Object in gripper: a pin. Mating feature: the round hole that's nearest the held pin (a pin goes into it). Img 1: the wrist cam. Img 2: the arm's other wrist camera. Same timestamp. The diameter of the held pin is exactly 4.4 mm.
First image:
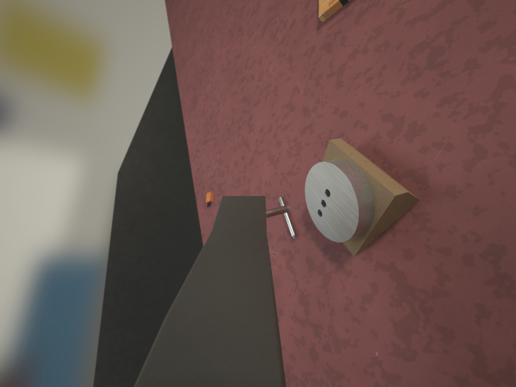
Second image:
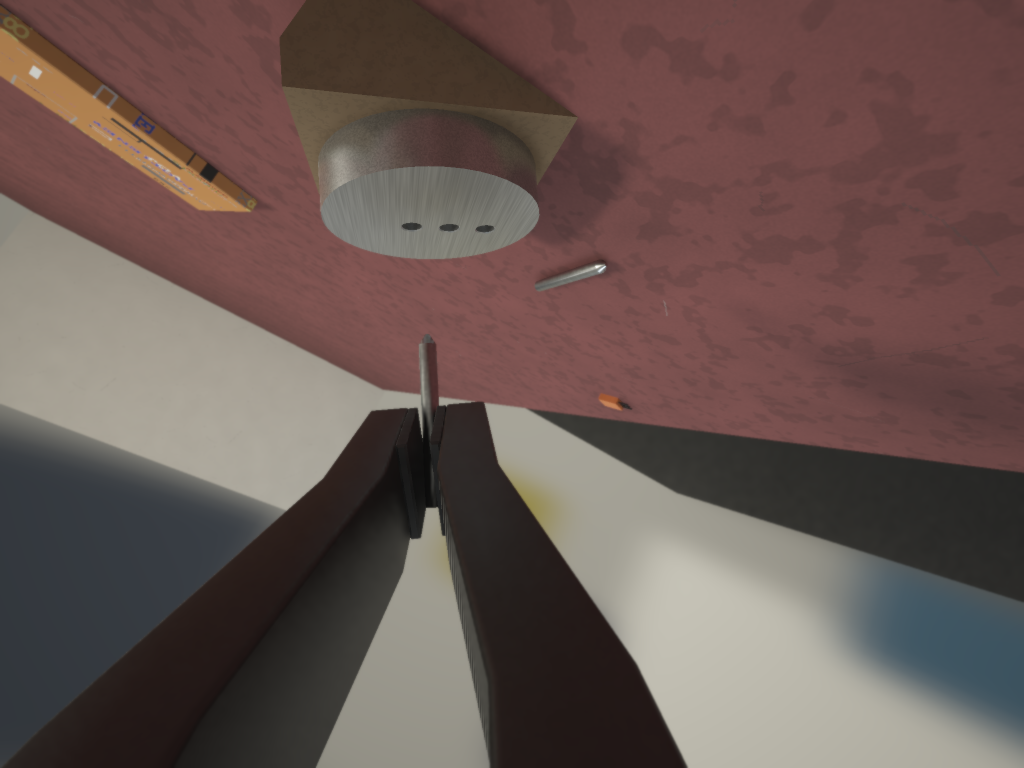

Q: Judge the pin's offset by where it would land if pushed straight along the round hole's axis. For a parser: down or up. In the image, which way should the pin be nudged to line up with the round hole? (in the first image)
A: up
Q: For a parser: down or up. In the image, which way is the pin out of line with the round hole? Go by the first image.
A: down
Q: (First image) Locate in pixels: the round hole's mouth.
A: (327, 193)
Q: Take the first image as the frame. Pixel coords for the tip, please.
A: (290, 207)
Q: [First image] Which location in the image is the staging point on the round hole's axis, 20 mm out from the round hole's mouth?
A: (301, 199)
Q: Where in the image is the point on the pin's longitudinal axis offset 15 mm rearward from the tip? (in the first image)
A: (268, 213)
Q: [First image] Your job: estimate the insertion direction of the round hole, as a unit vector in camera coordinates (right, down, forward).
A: [0.92, -0.20, 0.34]
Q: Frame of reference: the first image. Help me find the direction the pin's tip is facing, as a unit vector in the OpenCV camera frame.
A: [0.91, -0.20, 0.37]
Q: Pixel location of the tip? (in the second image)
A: (427, 334)
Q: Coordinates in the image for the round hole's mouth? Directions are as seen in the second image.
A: (411, 227)
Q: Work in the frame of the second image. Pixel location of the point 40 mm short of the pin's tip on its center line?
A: (434, 495)
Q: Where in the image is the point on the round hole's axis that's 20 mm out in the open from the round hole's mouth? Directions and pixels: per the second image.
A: (417, 303)
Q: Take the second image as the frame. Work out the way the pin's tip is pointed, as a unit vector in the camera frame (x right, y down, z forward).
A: [-0.06, -0.99, 0.09]
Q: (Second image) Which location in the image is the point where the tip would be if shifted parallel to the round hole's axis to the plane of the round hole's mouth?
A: (419, 223)
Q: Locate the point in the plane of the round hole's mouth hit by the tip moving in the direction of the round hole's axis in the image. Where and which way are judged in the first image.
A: (329, 197)
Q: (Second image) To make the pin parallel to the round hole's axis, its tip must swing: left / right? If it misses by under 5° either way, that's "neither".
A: neither
